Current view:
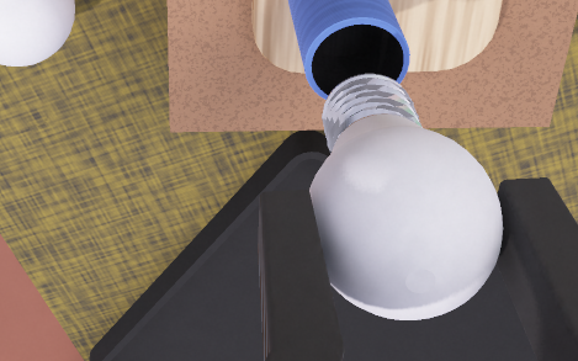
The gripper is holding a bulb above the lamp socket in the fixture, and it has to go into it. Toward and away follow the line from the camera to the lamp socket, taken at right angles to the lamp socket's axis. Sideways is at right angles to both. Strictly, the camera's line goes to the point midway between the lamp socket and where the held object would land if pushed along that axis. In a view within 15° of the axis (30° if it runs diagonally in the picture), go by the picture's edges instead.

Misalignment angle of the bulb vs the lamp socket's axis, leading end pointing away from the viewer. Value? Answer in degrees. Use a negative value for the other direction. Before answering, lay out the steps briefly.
If it were straight, the bulb would be seen about 37° from end-on
It's seen about 29° from end-on
Its rear end leans 37 - 29 = 8° toward the viewer, so its leading end points away from the viewer
Answer: 8
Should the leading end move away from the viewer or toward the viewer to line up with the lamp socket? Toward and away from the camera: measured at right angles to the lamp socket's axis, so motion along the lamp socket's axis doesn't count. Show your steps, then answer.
Leading end at (366, 111), lamp socket at (357, 64)
Gap along the axis ≈ 7.6 mm
Pushed straight in, it lands at (359, 88)
Its miss has a component of 24.2 px away from the viewer
Scale that way ≈ 4.27 px/mm
Offset = 24.2 / 4.27 = 5.7 mm
Answer: toward
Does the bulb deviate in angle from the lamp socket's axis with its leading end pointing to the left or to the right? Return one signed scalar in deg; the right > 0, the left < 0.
0
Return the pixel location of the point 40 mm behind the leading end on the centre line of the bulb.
(407, 239)
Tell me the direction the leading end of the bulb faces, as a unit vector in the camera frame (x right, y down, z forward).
[0.05, -0.40, 0.91]
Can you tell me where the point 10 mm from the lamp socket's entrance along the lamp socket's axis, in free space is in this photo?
(367, 93)
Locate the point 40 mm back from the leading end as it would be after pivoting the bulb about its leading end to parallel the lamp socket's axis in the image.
(417, 266)
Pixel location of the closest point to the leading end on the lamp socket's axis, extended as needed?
(365, 86)
